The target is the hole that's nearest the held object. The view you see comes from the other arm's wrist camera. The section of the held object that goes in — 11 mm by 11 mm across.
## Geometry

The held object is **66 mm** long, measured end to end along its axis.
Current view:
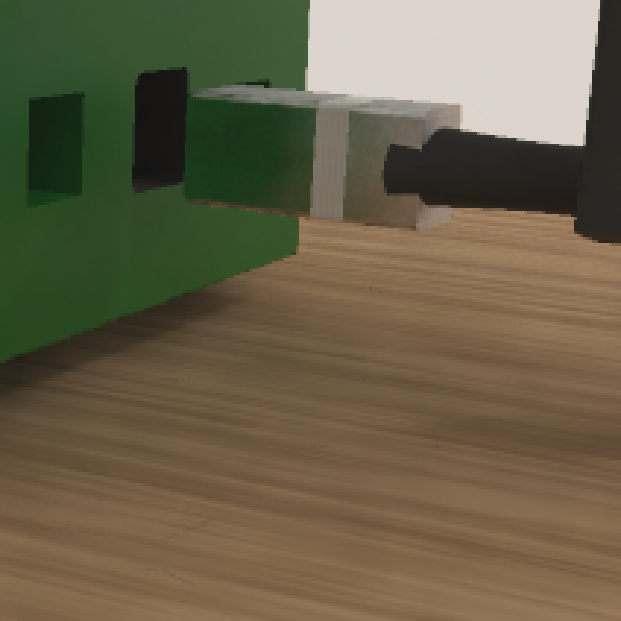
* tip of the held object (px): (208, 142)
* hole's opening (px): (161, 129)
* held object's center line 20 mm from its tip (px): (401, 162)
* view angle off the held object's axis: 65°
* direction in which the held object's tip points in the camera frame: [-0.88, -0.11, 0.47]
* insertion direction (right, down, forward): [-0.87, -0.10, 0.47]
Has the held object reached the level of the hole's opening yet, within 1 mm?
no
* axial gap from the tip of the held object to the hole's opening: 6.5 mm
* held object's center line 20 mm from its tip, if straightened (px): (401, 160)
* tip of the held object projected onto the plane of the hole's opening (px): (150, 136)
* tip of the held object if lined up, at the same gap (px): (218, 134)
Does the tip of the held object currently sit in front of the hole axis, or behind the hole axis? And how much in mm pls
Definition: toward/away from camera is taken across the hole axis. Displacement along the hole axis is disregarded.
2.3 mm in front
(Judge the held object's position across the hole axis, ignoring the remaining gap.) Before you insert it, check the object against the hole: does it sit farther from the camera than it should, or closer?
Closer
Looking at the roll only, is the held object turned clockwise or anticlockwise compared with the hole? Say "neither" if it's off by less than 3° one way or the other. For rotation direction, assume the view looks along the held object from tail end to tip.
neither
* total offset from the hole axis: 2.5 mm
